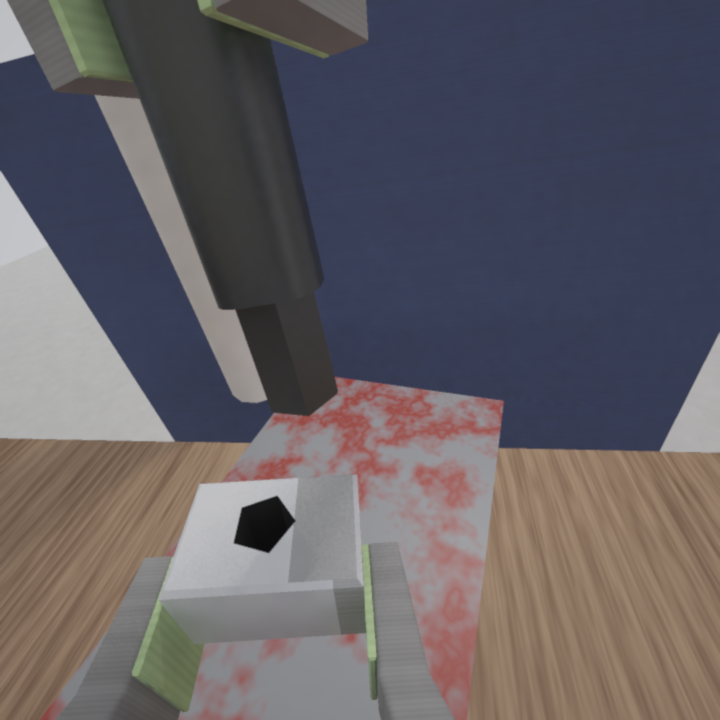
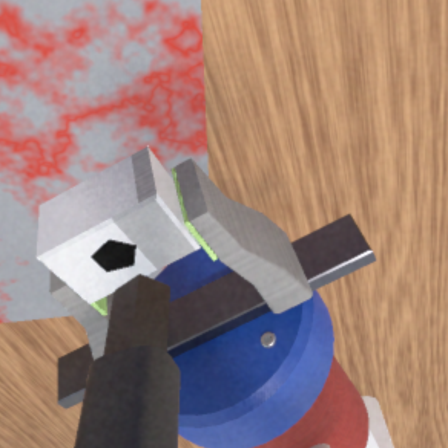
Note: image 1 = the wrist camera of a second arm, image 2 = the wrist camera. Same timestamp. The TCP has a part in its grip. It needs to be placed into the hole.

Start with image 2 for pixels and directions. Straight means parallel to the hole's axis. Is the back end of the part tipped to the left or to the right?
left
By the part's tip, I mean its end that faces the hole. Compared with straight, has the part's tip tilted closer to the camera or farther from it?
Farther from the camera.
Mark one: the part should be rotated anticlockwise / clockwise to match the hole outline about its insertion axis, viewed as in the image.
anticlockwise
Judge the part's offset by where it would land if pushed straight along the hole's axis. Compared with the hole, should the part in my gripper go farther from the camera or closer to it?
It should go farther from the camera.
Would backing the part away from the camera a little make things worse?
No
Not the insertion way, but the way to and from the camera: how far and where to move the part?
11.9 mm farther from the camera
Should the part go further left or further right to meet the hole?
left
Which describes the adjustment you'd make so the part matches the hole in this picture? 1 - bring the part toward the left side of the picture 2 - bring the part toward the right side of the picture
1
